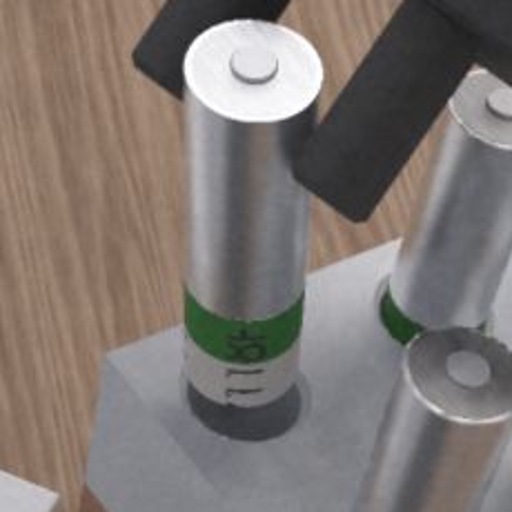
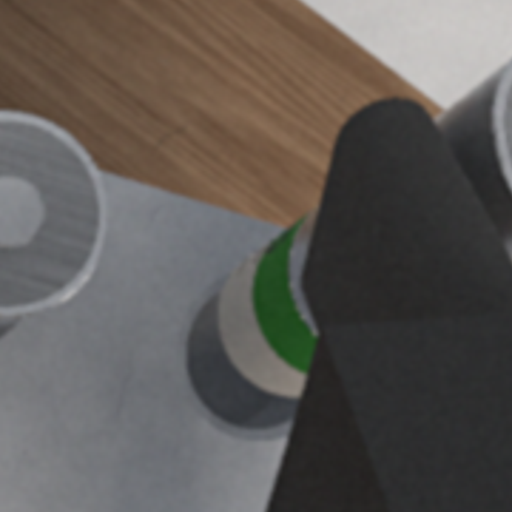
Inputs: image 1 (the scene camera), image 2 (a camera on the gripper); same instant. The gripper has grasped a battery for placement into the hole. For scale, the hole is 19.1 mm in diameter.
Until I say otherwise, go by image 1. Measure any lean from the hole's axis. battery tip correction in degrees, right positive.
-6
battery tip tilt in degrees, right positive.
6
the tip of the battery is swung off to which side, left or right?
right
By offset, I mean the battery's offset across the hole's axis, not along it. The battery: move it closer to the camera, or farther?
Farther
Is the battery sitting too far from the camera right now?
No
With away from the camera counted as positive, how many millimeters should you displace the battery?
3.1 mm
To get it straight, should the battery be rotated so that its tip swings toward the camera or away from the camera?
Toward the camera
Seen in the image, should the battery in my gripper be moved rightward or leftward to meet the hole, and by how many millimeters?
Rightward, 1.8 mm
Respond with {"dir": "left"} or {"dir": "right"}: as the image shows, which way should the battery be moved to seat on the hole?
{"dir": "right"}
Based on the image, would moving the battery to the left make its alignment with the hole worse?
Yes
